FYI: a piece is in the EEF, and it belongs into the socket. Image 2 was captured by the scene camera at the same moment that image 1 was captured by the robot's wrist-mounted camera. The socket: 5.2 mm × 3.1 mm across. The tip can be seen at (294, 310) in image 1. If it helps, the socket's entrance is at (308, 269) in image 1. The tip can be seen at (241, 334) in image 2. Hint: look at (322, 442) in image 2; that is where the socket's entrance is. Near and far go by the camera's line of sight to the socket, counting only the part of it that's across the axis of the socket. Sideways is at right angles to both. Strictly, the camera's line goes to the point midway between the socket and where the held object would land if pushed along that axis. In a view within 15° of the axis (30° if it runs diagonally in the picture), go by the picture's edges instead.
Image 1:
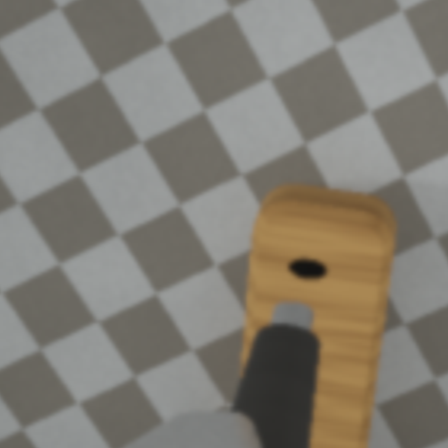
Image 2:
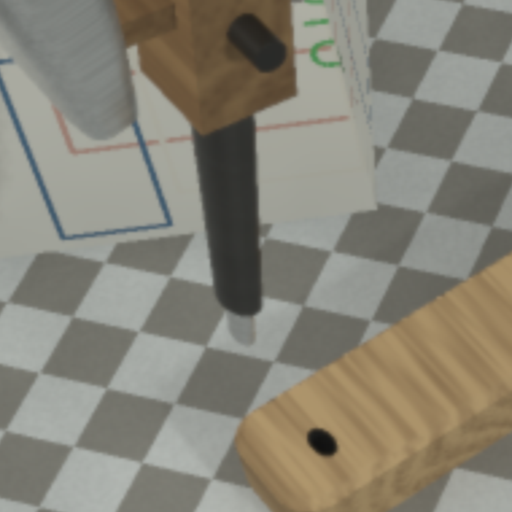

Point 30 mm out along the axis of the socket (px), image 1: (281, 370)
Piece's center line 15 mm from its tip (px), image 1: (277, 390)
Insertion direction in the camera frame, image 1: [0.00, -0.45, 0.89]
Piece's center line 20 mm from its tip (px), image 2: (230, 205)
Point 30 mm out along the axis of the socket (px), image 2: (273, 286)
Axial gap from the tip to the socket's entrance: 25 mm
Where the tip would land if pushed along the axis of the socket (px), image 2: (285, 462)
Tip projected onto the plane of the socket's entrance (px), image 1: (315, 232)
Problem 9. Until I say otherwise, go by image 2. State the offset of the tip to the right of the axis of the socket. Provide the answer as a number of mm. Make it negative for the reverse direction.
-5
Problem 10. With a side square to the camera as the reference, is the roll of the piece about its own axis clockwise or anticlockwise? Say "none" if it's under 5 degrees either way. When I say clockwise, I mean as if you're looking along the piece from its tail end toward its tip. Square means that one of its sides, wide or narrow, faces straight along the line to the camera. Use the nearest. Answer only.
Anticlockwise
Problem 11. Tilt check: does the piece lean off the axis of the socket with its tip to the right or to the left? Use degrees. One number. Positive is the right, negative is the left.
-9
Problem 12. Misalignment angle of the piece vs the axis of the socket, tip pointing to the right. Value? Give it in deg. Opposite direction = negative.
-9
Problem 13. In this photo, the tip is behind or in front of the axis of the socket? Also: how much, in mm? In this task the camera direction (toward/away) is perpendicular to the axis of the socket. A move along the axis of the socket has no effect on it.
In front, 1 mm
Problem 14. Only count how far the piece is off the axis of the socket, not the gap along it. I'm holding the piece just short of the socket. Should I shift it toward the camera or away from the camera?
I should shift it away from the camera.
